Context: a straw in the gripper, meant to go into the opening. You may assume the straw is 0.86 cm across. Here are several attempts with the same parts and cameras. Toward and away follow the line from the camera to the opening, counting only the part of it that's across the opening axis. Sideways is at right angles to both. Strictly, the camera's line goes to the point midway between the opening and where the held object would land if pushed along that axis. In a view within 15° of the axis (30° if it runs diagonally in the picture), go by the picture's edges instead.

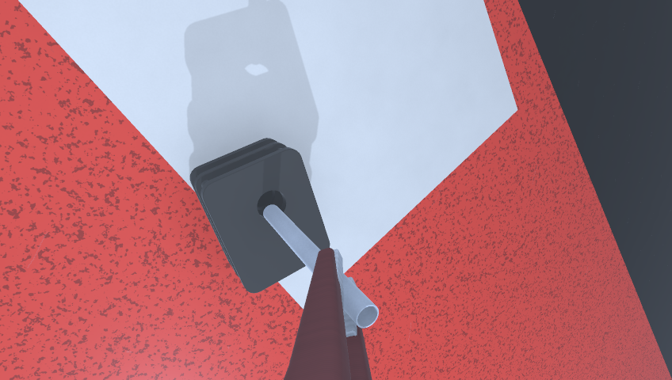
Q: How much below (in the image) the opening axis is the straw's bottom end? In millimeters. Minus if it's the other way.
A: +3

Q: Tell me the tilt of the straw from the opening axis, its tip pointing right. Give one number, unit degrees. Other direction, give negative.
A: +0.8

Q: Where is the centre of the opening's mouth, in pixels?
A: (271, 205)

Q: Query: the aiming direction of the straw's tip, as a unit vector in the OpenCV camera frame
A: [-0.47, -0.32, 0.82]

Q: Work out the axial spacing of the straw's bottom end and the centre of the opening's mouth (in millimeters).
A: 2 mm

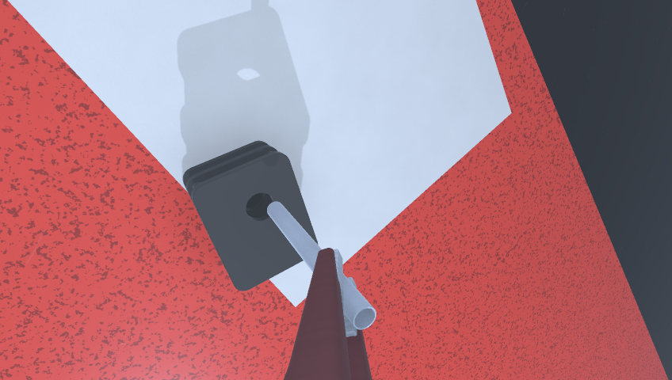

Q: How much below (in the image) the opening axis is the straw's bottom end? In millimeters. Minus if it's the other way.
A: -2

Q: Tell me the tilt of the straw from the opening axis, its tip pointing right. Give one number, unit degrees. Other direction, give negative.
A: +1.5

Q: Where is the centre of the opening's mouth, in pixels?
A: (260, 207)

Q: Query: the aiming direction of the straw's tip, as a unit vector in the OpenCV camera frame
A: [-0.44, -0.34, 0.83]

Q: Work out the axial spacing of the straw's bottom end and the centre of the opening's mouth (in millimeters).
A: 12 mm

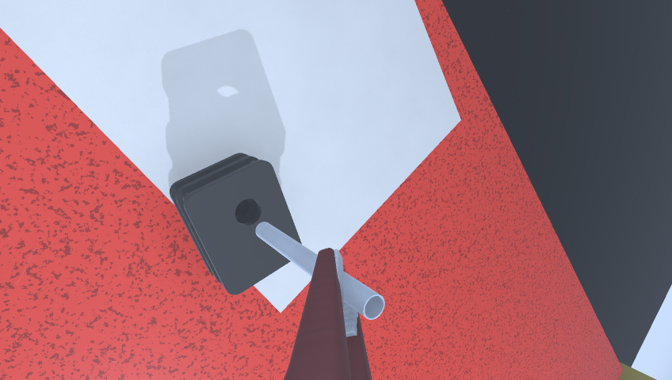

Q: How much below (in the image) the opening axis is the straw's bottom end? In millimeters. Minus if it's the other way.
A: +2

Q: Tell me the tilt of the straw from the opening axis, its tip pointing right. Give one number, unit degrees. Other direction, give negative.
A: +2.5

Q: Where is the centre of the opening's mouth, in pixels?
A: (248, 212)

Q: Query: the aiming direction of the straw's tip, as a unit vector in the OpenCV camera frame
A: [-0.53, -0.19, 0.82]

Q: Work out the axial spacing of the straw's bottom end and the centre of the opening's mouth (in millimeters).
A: 28 mm

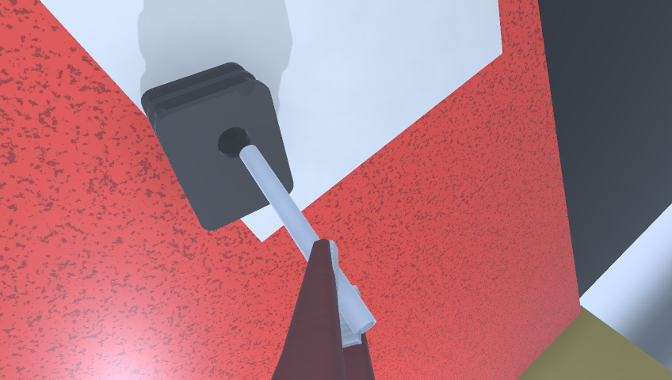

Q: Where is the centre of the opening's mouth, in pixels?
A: (234, 142)

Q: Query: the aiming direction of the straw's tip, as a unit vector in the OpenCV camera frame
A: [-0.54, -0.69, 0.49]

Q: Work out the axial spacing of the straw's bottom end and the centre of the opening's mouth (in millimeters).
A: 13 mm

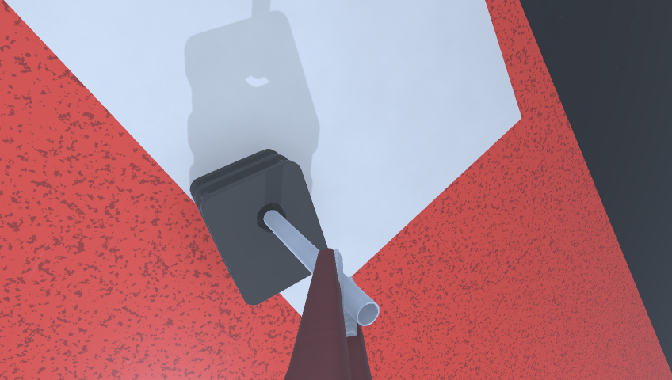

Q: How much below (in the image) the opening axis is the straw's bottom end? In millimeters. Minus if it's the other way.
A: 0

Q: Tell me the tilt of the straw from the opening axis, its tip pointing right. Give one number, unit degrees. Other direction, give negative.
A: 0.0

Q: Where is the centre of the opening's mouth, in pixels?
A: (271, 217)

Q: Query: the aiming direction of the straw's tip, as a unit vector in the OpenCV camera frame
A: [-0.47, -0.28, 0.84]

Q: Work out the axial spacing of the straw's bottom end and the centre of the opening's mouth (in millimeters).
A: 0 mm

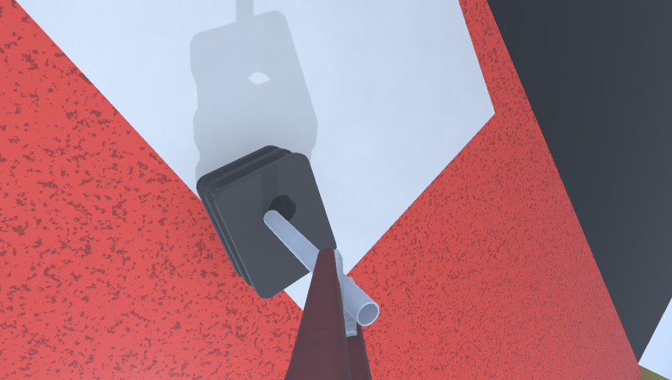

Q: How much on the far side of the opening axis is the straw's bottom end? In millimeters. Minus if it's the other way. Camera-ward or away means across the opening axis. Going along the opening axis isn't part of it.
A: -4

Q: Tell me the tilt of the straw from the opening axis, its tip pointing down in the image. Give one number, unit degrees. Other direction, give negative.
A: -6.0

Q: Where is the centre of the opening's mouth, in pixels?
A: (282, 209)

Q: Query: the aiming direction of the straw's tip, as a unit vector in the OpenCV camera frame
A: [-0.47, -0.28, 0.84]

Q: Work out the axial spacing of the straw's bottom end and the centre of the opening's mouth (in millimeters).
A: 1 mm

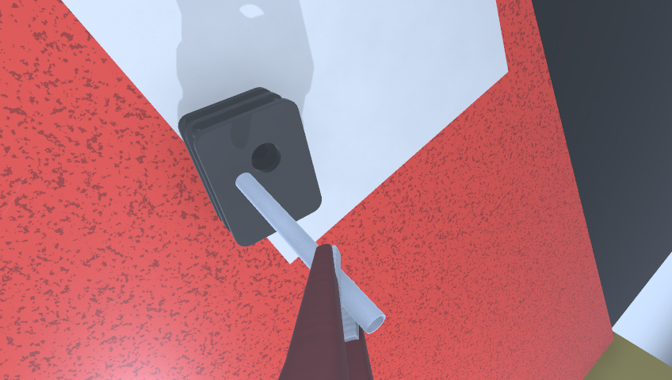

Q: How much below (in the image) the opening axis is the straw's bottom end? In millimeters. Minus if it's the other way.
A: +5

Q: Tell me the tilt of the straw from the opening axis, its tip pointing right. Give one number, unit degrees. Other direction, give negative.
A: -6.6

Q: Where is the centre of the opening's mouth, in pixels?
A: (266, 158)

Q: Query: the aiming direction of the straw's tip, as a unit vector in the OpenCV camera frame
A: [-0.61, -0.54, 0.58]

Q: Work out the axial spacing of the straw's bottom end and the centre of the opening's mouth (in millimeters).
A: 9 mm

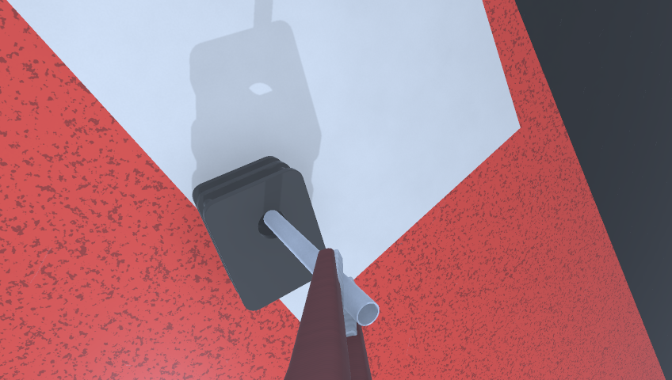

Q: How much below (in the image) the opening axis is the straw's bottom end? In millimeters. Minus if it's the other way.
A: -4

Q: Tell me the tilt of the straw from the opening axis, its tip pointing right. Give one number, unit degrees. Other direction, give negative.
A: 0.0

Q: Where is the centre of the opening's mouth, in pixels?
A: (272, 224)

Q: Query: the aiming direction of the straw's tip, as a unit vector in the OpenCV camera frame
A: [-0.47, -0.28, 0.84]

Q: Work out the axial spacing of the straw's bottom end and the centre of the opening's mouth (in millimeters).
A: 1 mm
